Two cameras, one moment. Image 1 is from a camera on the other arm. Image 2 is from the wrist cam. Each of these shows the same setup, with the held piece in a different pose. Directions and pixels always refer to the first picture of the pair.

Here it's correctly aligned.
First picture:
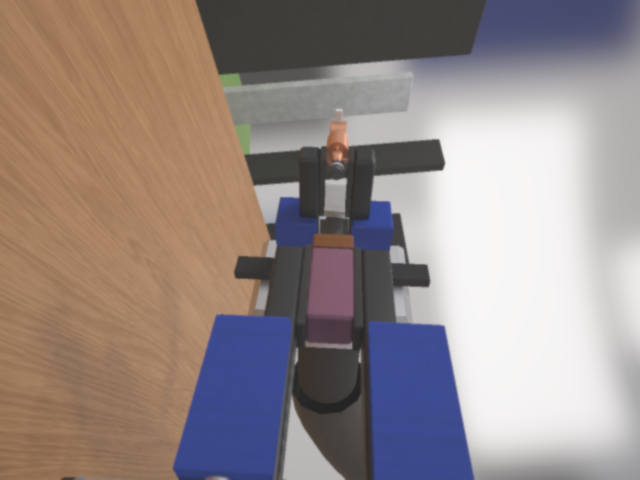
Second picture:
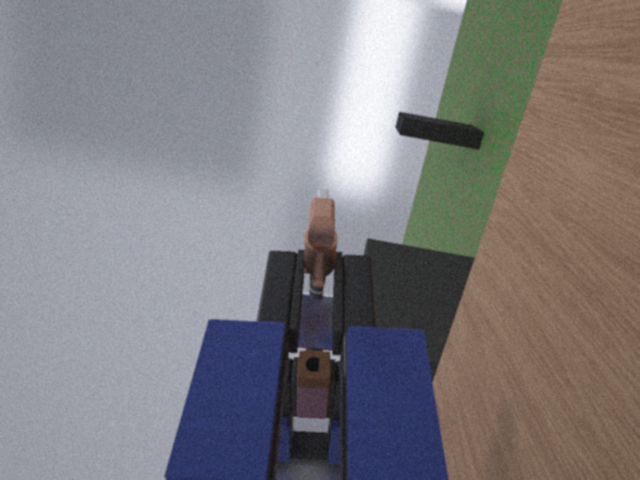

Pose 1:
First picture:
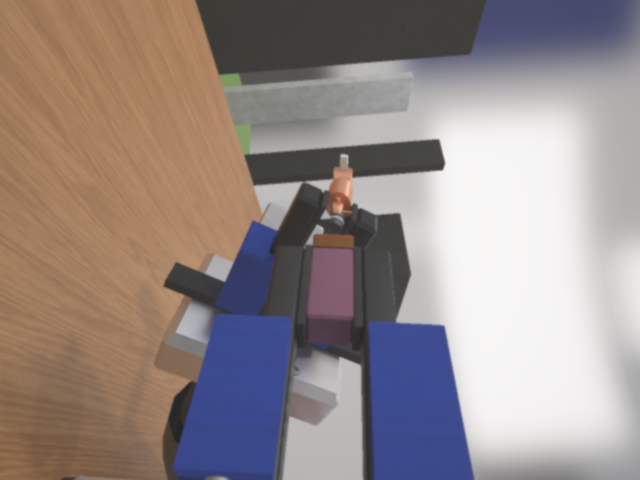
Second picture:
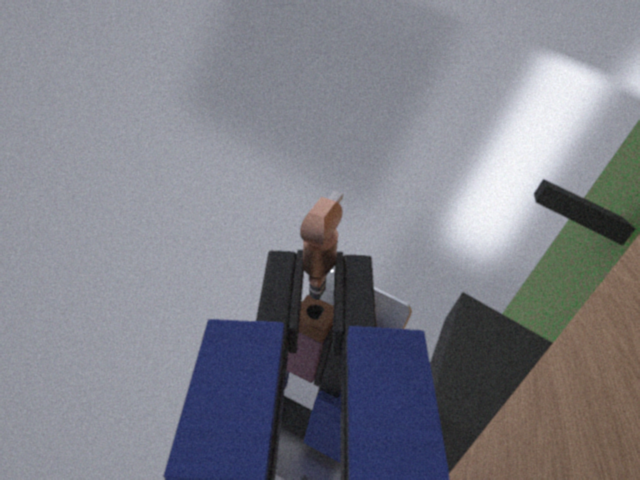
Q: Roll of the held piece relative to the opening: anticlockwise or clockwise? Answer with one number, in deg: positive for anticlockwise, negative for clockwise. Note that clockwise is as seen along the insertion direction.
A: 0.0
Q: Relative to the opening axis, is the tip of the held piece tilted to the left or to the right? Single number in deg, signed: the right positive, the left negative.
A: -4.9
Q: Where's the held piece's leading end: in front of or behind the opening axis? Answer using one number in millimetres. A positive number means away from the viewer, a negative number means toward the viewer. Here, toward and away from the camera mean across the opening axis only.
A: 2.2
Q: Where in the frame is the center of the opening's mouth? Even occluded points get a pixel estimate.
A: (333, 248)
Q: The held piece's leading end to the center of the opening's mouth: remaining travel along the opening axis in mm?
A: 12.0 mm

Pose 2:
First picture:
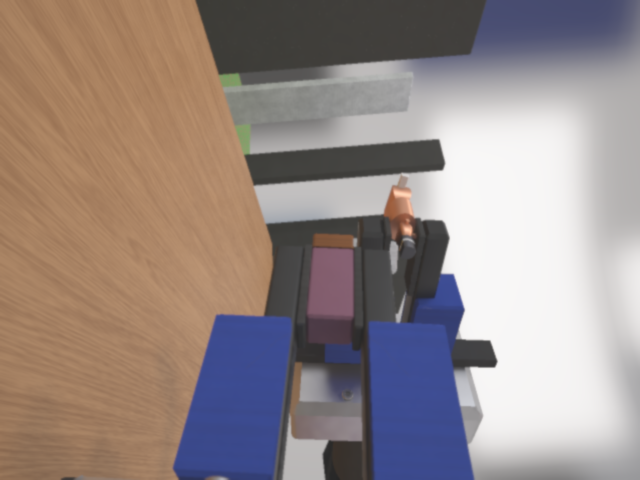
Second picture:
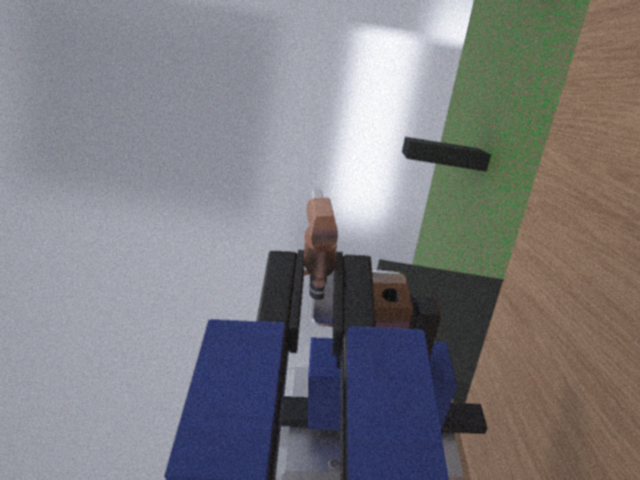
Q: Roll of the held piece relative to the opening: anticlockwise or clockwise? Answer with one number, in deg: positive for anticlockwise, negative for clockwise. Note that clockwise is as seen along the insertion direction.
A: 9.6
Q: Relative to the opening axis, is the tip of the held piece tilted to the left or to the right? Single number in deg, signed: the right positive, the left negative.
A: 1.9
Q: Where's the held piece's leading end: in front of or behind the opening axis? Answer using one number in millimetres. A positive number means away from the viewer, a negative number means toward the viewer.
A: 7.8
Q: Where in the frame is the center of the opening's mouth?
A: (333, 248)
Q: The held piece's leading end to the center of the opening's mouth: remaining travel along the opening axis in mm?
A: 4.1 mm

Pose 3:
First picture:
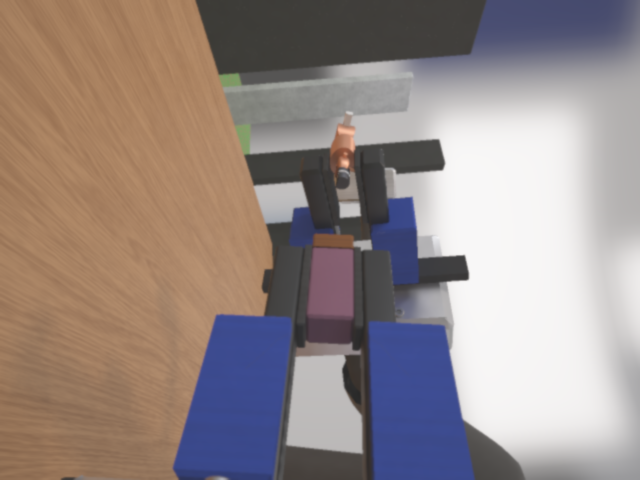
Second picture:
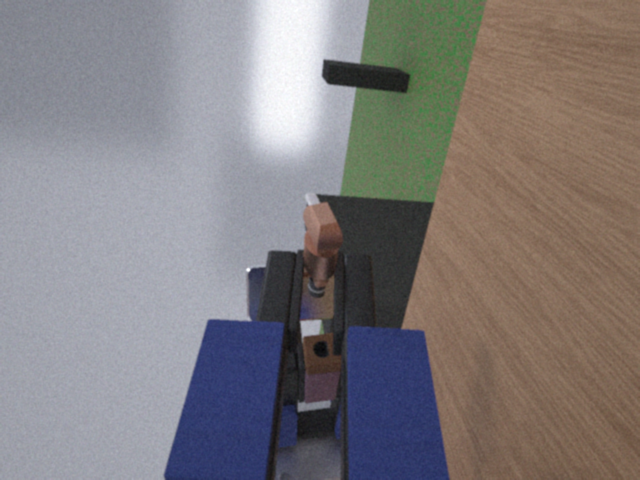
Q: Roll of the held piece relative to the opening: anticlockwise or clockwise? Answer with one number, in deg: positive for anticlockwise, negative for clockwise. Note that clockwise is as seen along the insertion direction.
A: 10.3
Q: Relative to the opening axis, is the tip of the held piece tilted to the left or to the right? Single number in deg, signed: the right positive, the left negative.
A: -0.1
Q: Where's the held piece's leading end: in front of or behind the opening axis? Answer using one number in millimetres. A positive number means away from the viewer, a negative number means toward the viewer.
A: -7.2
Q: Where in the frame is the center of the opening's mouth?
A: (333, 248)
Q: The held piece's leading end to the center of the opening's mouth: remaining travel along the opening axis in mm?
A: 27.3 mm
